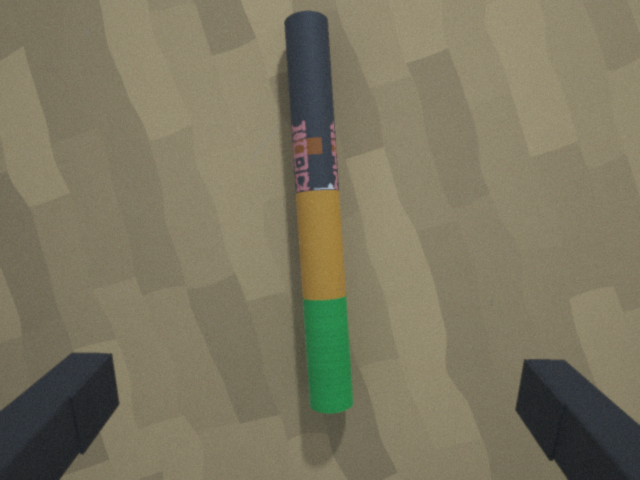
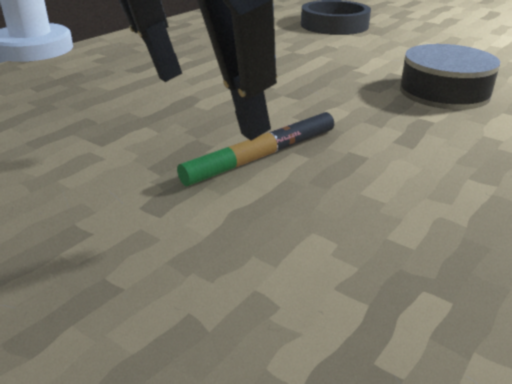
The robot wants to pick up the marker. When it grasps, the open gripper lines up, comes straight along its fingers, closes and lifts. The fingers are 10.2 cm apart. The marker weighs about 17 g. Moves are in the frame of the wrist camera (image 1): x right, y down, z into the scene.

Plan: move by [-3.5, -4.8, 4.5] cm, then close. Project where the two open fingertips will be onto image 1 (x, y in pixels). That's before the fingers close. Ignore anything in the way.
[83, 205] and [363, 209]

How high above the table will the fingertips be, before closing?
0.9 cm

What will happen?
It's held firmly, and lifts cleanly.

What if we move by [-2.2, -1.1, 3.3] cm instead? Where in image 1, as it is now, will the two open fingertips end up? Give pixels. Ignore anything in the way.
[99, 311] and [403, 316]

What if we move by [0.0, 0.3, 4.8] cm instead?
[181, 342] and [455, 346]

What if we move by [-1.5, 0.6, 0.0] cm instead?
[58, 402] and [460, 408]

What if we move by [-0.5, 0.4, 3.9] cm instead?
[157, 352] and [450, 356]
